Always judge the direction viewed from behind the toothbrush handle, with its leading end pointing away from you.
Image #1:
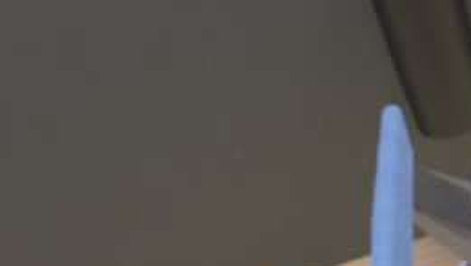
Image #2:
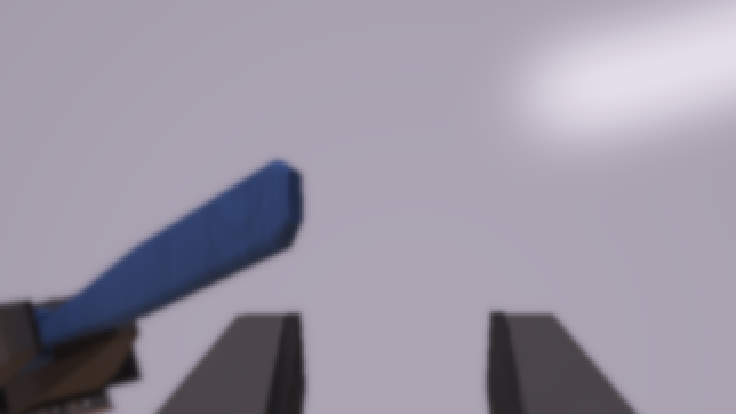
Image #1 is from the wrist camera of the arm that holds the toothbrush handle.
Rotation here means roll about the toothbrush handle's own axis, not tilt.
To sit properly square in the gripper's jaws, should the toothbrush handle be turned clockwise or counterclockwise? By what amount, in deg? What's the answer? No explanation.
15° clockwise

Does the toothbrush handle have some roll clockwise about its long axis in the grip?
no
